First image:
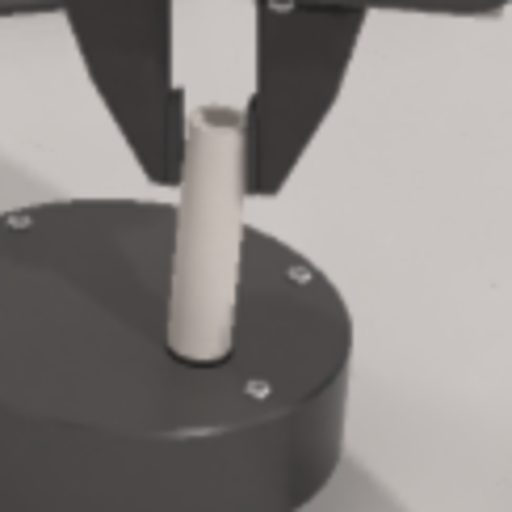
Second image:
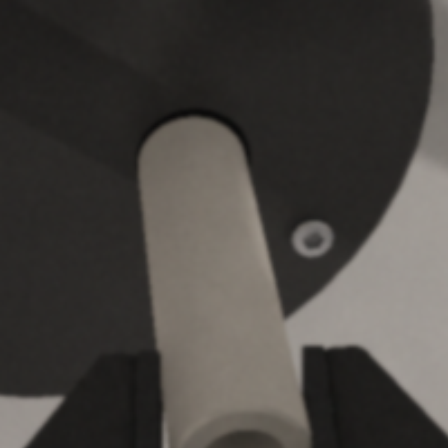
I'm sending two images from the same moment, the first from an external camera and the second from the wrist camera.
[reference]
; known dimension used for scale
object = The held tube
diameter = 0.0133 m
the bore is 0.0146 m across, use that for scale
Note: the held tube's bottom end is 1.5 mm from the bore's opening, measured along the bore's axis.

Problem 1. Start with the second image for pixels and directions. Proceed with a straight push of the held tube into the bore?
Yes. It's lined up and straight, so slide it straight in.

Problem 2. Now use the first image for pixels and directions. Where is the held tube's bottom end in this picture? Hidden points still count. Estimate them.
(198,342)

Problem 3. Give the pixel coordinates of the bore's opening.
(199,349)

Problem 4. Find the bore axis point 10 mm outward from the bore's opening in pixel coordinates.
(202,306)

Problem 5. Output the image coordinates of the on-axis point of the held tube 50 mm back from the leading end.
(219,123)

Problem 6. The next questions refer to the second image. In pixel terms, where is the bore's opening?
(193,159)

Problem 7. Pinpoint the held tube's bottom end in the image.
(191,164)

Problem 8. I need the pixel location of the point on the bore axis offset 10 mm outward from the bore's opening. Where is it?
(200,204)

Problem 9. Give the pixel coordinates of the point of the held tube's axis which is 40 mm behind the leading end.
(229,383)

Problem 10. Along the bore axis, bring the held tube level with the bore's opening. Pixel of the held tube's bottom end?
(190,158)

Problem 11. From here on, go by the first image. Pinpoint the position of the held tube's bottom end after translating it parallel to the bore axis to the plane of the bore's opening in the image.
(198,348)

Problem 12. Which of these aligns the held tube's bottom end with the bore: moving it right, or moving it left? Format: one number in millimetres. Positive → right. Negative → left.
0
